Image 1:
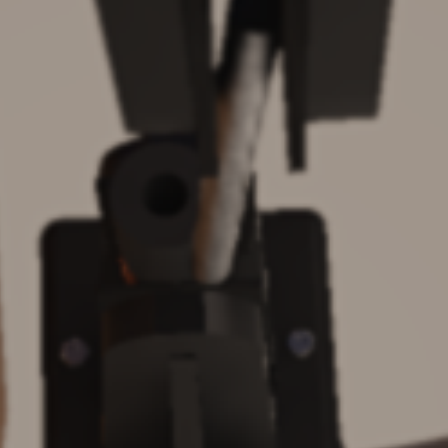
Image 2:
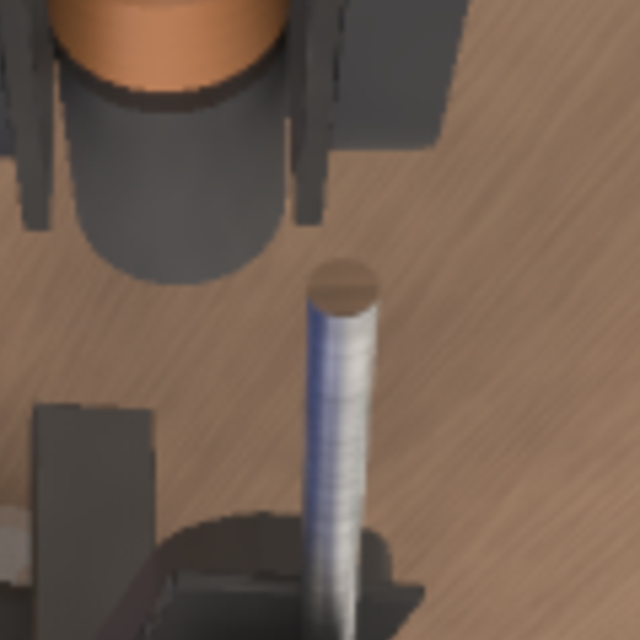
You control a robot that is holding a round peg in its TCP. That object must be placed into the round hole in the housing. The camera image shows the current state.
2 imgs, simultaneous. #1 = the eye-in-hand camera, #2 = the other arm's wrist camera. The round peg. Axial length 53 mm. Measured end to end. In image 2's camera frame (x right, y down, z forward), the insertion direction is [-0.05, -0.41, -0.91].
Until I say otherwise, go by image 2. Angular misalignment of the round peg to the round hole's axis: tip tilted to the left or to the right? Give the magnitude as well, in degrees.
0°

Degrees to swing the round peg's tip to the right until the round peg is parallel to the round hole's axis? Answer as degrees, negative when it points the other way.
0

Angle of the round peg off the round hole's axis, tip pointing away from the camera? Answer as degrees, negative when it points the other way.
3

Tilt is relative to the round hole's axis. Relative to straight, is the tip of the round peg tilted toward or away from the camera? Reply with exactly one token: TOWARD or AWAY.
AWAY

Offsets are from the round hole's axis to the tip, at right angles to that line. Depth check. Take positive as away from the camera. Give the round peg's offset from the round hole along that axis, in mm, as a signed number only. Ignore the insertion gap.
-4.0

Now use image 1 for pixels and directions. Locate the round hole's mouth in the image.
(165, 194)

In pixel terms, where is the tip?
(209, 264)

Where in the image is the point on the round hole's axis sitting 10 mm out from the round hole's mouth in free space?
(162, 157)

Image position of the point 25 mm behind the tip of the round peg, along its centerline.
(227, 170)

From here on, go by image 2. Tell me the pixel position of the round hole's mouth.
(180, 196)

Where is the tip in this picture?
(343, 288)

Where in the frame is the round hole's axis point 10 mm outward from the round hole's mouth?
(186, 295)

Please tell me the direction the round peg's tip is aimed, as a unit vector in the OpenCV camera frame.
[-0.06, -0.46, -0.89]

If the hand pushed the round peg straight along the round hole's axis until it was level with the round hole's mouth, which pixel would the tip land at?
(345, 255)

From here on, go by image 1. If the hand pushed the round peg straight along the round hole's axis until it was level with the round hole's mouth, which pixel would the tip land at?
(209, 274)
